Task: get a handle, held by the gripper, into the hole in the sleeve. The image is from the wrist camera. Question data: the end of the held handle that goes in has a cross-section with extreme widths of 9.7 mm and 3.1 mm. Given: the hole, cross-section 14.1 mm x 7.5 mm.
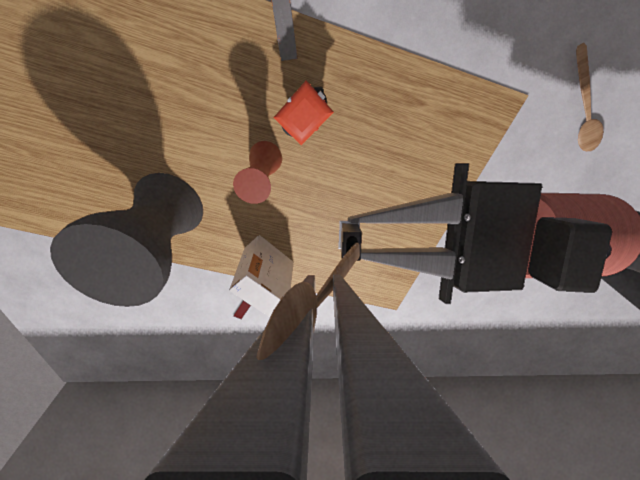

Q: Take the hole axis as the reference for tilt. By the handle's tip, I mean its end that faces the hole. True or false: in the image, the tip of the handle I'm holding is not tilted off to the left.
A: True
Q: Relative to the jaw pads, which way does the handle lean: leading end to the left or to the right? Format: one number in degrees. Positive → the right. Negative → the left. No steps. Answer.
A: 16.7
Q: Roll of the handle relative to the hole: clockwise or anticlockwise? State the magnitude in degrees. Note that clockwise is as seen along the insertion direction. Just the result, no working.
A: 2.3 degrees anticlockwise
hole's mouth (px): [351, 246]
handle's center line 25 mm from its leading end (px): [350, 259]
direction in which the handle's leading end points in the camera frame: [0.30, -0.20, 0.93]
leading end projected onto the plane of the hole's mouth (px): [357, 246]
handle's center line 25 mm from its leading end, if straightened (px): [361, 260]
